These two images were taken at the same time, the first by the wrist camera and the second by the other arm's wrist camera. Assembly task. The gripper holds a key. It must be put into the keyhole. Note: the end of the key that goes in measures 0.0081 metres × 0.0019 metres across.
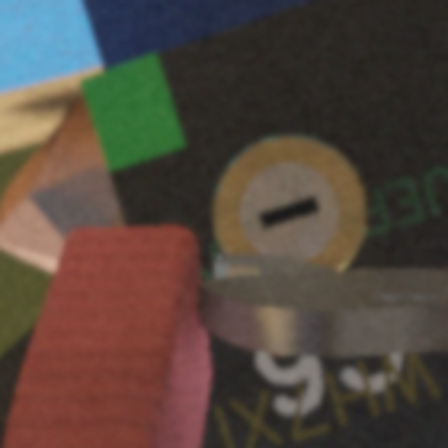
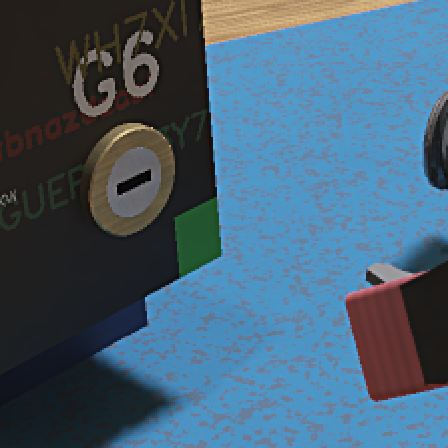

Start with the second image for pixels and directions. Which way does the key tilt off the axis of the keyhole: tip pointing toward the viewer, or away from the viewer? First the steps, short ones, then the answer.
If it were straight, the key would be seen about 55° from end-on
It's seen about 32° from end-on
Its back end leans 55 - 32 = 23° toward the viewer, so its tip points away from the viewer
So: Away
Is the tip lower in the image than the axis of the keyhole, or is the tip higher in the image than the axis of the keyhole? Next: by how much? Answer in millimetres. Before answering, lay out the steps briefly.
Tip at [380, 268], keyhole at [134, 182]
Gap along the axis ≈ 61.7 mm
Pushed straight in, it lands at [136, 165]
Its miss has a component of 16.7 px toward the top of the picture
Scale that way ≈ 5.17 px/mm
Offset = 16.7 / 5.17 = 3.2 mm
So: Higher, 3.2 mm
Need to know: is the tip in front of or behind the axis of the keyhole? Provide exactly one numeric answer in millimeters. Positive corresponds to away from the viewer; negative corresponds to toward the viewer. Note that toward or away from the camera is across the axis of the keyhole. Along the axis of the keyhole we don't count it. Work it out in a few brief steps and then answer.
Tip at [380, 268], keyhole at [134, 182]
Gap along the axis ≈ 61.7 mm
Pushed straight in, it lands at [136, 165]
Its miss has a component of 4.5 px toward the viewer
Scale that way ≈ 3.65 px/mm
Offset = 4.5 / 3.65 = 1.2 mm
So: -1.2
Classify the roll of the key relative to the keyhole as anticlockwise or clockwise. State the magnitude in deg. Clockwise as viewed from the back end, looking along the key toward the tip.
Clockwise, 17 deg
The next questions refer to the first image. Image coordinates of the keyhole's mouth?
[289, 212]
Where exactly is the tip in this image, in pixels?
[229, 264]
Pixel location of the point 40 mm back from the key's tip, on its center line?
[407, 319]
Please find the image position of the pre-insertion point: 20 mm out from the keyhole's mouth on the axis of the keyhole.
[274, 216]
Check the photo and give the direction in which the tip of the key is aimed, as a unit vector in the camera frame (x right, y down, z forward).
[-0.33, -0.04, 0.94]
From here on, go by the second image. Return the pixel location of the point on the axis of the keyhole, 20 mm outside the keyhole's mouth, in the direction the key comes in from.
[204, 213]
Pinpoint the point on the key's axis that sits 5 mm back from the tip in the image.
[394, 278]
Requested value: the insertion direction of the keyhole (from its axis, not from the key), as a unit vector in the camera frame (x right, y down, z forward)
[-0.68, -0.28, 0.68]
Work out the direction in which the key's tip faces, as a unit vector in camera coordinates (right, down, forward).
[-0.32, -0.25, 0.92]
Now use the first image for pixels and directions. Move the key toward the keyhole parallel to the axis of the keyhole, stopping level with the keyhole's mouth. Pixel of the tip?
[289, 236]
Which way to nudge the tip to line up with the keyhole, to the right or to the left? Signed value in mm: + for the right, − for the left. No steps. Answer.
0.0
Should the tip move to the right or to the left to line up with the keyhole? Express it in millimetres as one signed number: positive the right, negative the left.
0.0
